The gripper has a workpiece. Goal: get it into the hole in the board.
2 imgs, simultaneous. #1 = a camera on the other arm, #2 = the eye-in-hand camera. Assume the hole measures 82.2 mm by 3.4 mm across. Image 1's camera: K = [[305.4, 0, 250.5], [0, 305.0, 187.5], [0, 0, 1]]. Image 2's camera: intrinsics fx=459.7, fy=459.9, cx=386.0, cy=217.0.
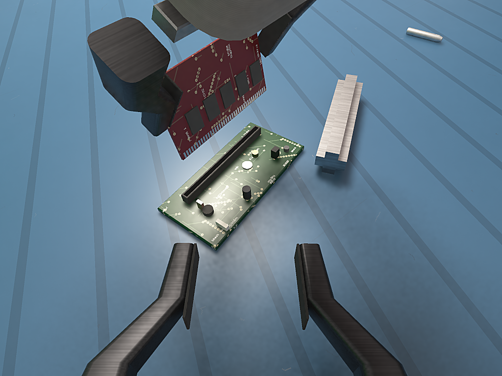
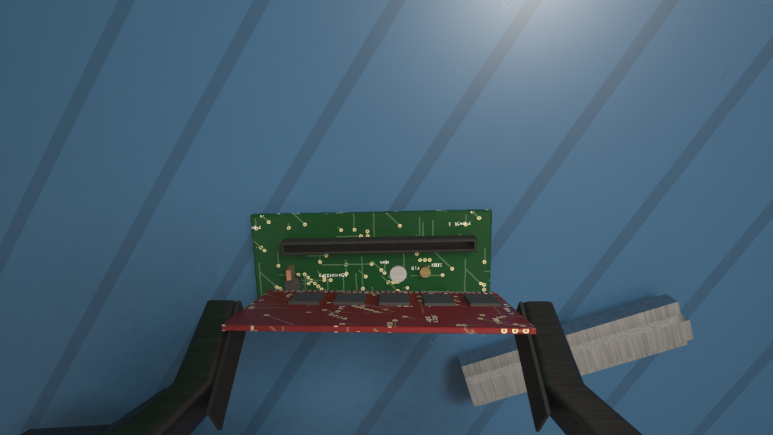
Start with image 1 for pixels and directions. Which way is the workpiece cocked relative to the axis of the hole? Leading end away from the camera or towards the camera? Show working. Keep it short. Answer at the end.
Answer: Leading end at (228, 121)
30 mm back along its center line: (215, 77)
If it were straight, that would be at (222, 79)
The difference has a component of 3.6 px away from the camera
At about 1.0 px/mm, that's 3.6 / 1.0 = 3.6 mm
Its rear end leans asin(3.6 / 30) = 7° that way, so its leading end points towards the camera
Final answer: towards

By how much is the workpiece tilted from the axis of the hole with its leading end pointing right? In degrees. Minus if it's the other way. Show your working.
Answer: Leading end at (228, 121)
30 mm back along its center line: (215, 77)
If it were straight, that would be at (222, 79)
The difference has a component of 6.6 px left
At about 1.79 px/mm, that's 6.6 / 1.79 = 3.7 mm
Its rear end leans asin(3.7 / 30) = 7° that way, so its leading end points right
Final answer: +7

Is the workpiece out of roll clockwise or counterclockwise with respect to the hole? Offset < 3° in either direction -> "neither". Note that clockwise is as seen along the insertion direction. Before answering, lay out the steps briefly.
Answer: Across its leading end, its midline runs from (184, 158) to (264, 91)
Matched to the hole, that would run from (185, 158) to (262, 91)
So it's rolled about 2° clockwise
Final answer: neither

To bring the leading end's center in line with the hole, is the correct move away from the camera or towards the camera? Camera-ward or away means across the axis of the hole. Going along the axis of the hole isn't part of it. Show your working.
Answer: Image 1: leading end at (228, 121), hole at (224, 158)
Image 2: leading end at (382, 292), hole at (378, 247)
Let g be the gap along the axis, d the offset away from image 1's camera, and s the offset to the right in image 1
s ≈ 6.3 mm
In image 1 it looks 22.2 mm out along the axis: 0.7 g + 0.72 d - 0.01 s = 22.2
In image 2 it looks 16.1 mm out along the axis: 0.27 g - 0.75 d + 0.6 s = 16.1
Solving: g = 35.5 mm, d = -3.6 mm
Final answer: away
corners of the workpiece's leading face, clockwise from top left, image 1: (183, 157), (263, 91), (265, 91), (185, 158)
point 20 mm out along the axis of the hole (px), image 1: (220, 137)
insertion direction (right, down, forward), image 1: [0.05, 0.62, 0.79]
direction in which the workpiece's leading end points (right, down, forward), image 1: [0.19, 0.68, 0.71]
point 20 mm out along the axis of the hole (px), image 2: (377, 261)
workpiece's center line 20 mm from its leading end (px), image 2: (380, 305)
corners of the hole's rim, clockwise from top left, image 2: (283, 245), (473, 241), (473, 249), (284, 252)
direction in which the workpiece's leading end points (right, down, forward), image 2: [0.01, -0.04, 1.00]
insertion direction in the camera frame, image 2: [0.01, -0.21, 0.98]
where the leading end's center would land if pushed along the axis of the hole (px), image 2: (383, 262)
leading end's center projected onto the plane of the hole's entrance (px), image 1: (233, 160)

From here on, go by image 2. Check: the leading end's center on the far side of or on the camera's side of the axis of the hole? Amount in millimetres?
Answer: 6.8 mm to the far side

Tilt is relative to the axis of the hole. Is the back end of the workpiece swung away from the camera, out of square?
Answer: No

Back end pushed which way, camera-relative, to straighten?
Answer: Away from the camera.
